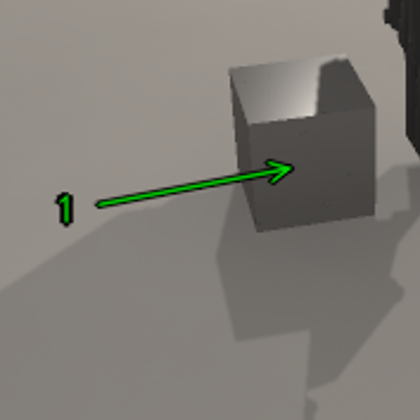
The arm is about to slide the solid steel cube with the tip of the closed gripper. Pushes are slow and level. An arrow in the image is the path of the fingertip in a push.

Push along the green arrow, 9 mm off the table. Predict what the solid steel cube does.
It slides along with almost no turn.
